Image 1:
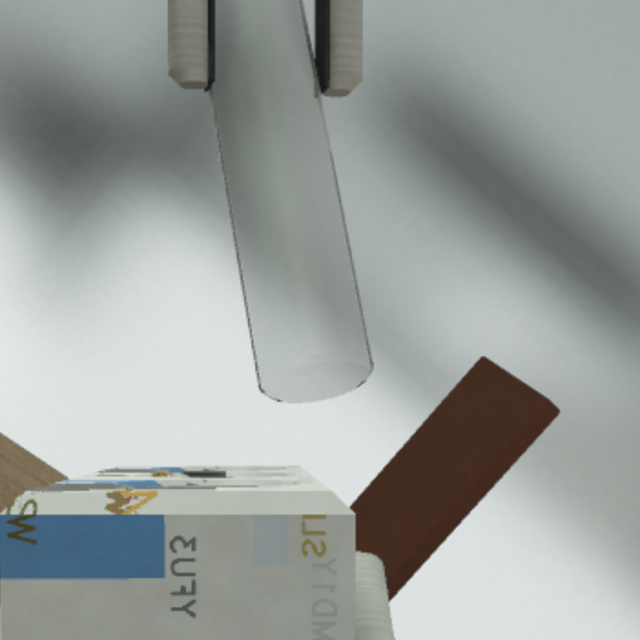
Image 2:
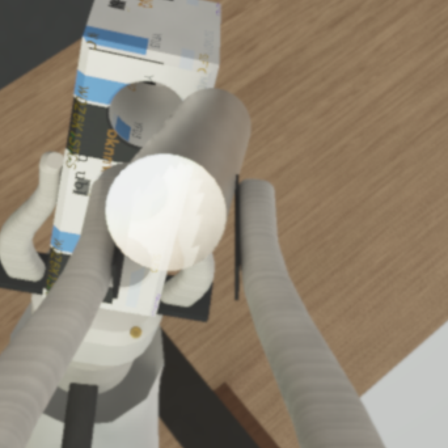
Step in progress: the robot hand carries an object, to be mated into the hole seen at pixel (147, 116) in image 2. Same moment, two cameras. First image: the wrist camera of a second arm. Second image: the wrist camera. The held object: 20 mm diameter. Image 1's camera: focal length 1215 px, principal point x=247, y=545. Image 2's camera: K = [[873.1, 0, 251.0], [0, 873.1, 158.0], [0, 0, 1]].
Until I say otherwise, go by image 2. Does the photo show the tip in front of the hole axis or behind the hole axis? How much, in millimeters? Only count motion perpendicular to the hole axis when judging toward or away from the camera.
in front, 7.7 mm

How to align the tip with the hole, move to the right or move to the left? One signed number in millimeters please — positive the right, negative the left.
-17.3

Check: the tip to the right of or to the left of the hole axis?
right

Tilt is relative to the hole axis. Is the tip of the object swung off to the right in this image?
Yes.

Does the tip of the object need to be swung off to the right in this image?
No.

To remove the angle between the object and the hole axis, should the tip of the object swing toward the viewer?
yes

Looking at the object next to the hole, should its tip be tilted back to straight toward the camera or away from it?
Its tip should be tilted back toward the camera.
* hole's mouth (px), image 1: x=220, y=468
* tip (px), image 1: x=317, y=383
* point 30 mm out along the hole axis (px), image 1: x=219, y=282
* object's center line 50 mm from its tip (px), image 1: x=270, y=127
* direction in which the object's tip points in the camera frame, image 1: [0.15, 0.96, -0.24]
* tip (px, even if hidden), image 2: x=212, y=125
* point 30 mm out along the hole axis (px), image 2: x=137, y=178
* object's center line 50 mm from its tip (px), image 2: x=189, y=169
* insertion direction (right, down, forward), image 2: [-0.02, -0.55, 0.83]
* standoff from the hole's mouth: 14.3 mm
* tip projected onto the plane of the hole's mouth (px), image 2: x=213, y=98
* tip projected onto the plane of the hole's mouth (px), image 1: x=316, y=466

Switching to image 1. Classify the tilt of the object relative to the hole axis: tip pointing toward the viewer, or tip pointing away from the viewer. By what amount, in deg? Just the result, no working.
toward, 19.6°

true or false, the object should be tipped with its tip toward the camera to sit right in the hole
false
